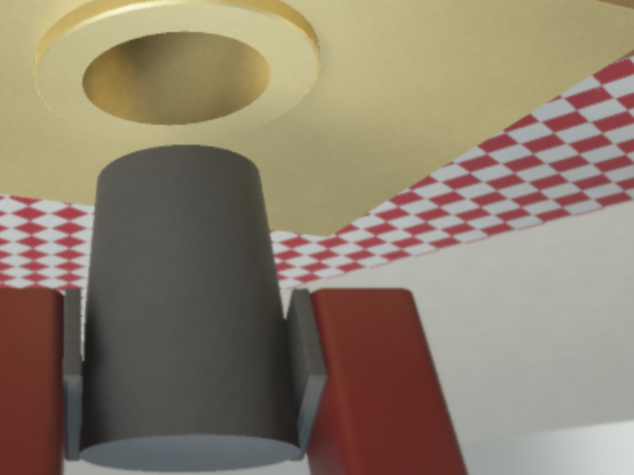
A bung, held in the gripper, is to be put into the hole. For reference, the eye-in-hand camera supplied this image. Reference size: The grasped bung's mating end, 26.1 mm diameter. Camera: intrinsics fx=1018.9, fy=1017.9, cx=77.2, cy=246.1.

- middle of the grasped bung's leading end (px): (177, 181)
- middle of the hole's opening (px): (175, 82)
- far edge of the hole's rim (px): (177, 124)
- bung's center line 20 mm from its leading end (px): (183, 318)
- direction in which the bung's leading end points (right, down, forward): [0.00, -0.93, 0.36]
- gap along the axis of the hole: 14.9 mm
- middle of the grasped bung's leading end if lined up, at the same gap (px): (179, 177)
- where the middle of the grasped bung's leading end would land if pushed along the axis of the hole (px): (174, 87)
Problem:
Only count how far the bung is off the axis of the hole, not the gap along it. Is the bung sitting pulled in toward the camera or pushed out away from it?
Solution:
Pushed out away from the camera, 1.3 mm.
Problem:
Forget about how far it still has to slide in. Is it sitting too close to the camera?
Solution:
No
